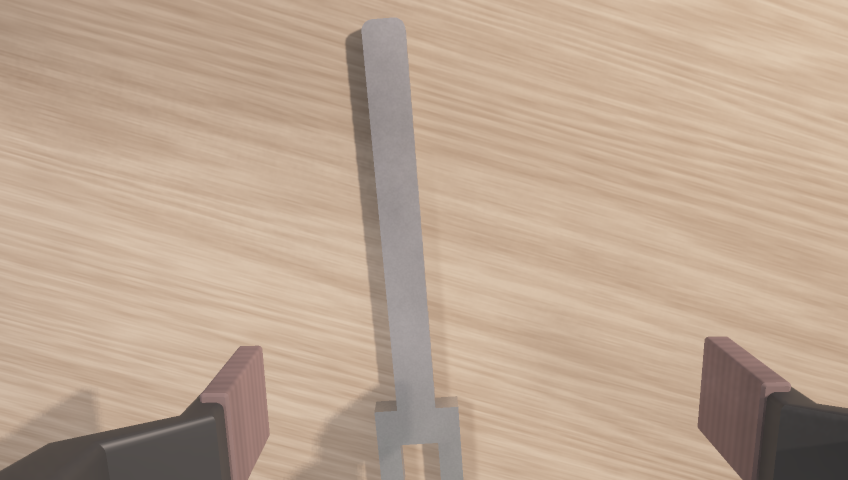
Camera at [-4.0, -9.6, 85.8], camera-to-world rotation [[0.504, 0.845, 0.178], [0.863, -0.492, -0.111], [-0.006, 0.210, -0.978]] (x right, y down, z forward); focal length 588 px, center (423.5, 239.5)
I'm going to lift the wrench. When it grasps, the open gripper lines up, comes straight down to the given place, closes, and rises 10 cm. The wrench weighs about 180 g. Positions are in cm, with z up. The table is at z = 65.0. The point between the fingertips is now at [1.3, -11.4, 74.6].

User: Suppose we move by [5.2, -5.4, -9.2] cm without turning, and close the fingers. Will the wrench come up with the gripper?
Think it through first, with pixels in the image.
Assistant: Open fingertips: [287, 454] and [518, 450]
Their height above the table: 0.4 cm
Way in: clear.
The fingers overlap it by 0.4 cm from their tips.
Width at the pads: 3.0 cm
Once gripped, the pads press on it head-on.
Weight: about 180 g
Center of mass: [406, 291], 6.3 cm horizontally from the middle of where it's gripped
The pads can hold that.
Answer: Yes
